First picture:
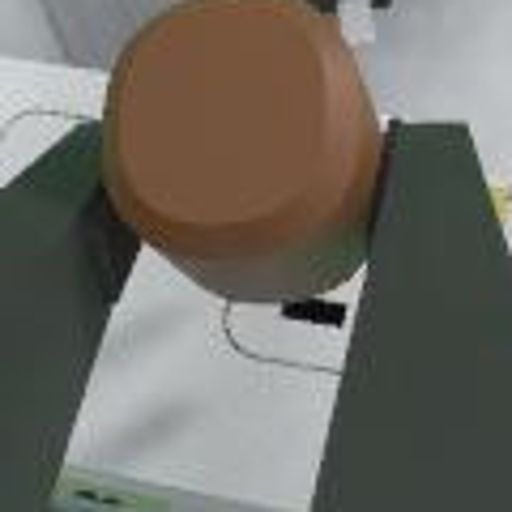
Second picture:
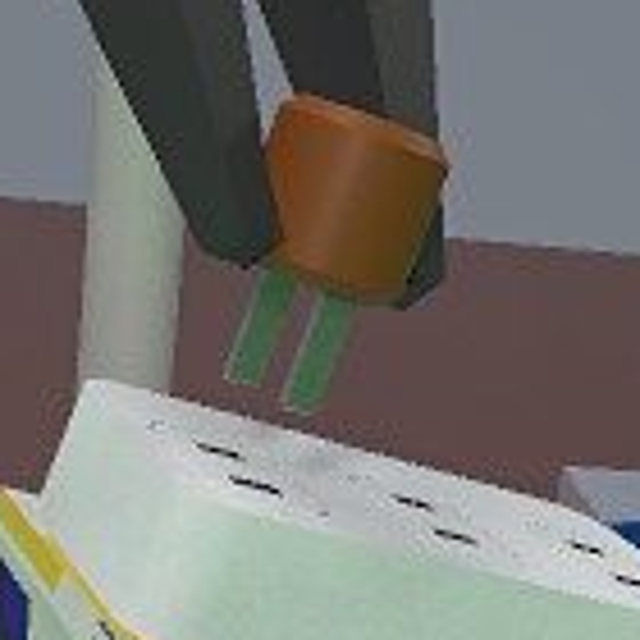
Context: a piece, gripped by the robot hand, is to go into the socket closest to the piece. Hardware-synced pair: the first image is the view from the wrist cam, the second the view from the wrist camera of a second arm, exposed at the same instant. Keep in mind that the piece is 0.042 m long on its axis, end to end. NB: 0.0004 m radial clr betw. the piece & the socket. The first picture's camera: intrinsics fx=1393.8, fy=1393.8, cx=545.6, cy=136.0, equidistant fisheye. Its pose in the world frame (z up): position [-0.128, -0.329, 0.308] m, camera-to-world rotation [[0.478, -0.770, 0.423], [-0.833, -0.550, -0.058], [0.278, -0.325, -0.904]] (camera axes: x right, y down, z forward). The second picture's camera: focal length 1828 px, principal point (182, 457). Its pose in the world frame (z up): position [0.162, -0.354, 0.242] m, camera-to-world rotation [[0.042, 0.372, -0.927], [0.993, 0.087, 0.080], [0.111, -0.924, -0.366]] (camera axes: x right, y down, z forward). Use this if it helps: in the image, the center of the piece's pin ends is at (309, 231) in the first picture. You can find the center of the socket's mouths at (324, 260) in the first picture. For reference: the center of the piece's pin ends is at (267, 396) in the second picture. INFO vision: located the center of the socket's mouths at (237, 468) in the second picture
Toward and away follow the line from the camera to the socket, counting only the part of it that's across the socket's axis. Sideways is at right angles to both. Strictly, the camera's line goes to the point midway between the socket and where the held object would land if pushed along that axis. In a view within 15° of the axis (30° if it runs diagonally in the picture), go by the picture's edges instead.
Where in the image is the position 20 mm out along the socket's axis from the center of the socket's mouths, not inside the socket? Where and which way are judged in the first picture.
(296, 205)
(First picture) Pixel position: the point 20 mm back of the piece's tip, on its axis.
(272, 181)
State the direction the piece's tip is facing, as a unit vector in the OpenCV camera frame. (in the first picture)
[0.02, 0.31, 0.95]
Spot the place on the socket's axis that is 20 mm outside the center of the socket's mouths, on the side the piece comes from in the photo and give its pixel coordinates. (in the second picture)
(290, 341)
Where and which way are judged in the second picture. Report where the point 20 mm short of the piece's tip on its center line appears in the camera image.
(316, 264)
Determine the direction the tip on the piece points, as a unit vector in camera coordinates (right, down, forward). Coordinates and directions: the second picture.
[-0.34, 0.93, 0.17]
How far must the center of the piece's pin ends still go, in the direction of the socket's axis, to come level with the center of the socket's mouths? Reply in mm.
11.4 mm
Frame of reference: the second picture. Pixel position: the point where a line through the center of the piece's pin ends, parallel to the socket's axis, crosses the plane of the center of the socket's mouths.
(237, 468)
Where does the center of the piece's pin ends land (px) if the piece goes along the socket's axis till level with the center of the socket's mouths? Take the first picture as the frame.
(324, 261)
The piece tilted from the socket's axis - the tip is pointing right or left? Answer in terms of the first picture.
right
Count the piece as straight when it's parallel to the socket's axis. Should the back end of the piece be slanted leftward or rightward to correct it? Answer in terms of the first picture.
It should be slanted rightward.
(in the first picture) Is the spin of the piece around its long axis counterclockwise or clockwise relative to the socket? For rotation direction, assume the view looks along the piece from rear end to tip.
counterclockwise
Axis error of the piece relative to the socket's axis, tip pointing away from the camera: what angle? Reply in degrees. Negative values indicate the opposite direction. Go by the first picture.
4
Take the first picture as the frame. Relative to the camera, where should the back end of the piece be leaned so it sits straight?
Away from the camera
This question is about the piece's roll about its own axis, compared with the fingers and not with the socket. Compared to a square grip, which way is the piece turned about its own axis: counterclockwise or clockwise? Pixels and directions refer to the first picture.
counterclockwise
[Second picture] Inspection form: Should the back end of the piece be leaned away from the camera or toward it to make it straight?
The back end should be leaned 4° toward the camera.
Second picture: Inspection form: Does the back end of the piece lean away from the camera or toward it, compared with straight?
The back end leans 4° away from the camera.
